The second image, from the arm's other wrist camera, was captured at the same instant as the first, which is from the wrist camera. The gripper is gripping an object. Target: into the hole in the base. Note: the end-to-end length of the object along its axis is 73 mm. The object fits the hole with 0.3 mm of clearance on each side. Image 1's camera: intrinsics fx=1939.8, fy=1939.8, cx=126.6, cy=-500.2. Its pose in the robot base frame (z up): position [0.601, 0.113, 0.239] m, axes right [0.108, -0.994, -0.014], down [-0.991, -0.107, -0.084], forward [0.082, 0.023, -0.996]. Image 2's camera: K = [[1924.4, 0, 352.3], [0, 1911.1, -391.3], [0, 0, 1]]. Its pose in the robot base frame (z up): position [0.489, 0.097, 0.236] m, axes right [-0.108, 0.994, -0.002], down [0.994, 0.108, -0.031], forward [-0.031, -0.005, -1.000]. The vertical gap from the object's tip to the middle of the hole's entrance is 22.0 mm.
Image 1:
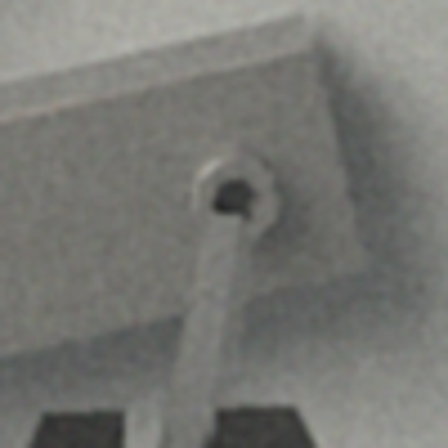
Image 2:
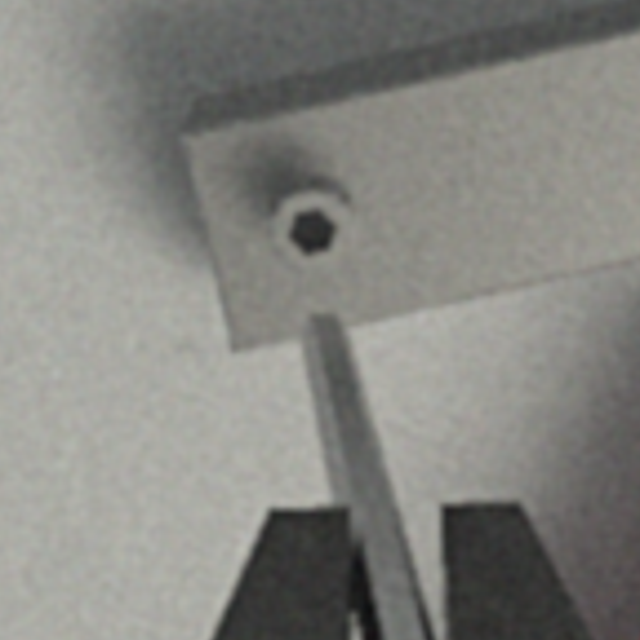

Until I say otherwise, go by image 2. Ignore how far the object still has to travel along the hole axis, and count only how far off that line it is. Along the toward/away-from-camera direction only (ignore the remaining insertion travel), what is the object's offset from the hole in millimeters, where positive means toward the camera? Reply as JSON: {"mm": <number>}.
{"mm": -2.8}

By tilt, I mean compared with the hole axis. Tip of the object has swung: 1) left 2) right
1

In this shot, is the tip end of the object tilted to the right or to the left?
It's tilted to the left.

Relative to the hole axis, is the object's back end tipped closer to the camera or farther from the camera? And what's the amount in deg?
2° closer

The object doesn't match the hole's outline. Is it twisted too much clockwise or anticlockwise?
clockwise

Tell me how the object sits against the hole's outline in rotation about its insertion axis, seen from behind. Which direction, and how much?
Clockwise, 11 degrees
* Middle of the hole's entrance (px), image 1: (236, 201)
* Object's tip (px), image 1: (228, 236)
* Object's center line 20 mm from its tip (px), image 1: (214, 316)
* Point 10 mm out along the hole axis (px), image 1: (240, 230)
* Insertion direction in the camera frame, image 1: [0.01, 0.08, 1.00]
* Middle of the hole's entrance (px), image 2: (312, 231)
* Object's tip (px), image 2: (324, 334)
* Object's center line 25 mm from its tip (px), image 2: (348, 436)
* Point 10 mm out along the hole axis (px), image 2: (310, 262)
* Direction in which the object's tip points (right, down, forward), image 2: [-0.09, 0.06, 0.99]
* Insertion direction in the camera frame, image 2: [0.00, 0.03, 1.00]
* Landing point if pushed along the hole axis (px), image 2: (327, 260)
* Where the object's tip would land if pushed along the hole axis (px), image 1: (220, 172)
